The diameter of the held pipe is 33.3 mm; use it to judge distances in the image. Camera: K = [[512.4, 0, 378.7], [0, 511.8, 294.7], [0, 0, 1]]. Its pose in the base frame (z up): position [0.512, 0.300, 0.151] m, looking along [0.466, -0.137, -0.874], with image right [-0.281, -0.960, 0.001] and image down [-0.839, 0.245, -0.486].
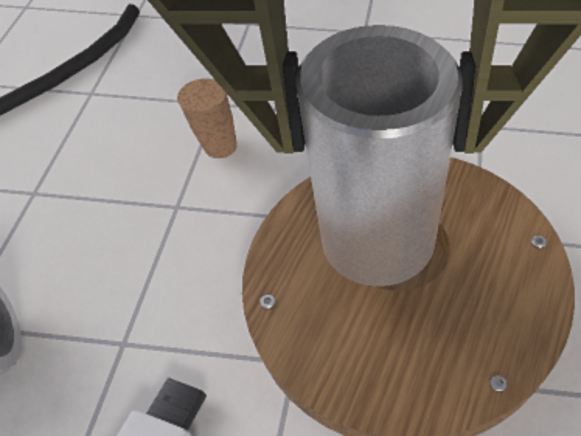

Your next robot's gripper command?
Shift the held pipe 6.0 mm right and 7.2 mm farther from the camera. Then slide it straight in.
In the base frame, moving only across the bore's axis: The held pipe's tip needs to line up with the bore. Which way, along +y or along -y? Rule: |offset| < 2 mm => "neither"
-y
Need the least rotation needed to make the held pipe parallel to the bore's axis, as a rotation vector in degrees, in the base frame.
[0, 0, 0]
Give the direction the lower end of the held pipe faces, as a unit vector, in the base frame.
[0.00, 0.00, -1.00]
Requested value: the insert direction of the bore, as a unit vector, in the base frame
[0.00, 0.00, -1.00]
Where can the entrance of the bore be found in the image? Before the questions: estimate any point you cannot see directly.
(397, 245)
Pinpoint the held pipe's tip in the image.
(378, 237)
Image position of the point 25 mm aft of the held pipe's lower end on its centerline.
(378, 179)
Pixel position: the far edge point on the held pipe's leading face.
(380, 193)
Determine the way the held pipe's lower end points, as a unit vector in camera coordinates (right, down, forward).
[0.00, 0.48, 0.88]
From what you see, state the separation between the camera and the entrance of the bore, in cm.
16.8 cm
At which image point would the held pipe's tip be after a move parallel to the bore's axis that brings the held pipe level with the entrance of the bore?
(378, 263)
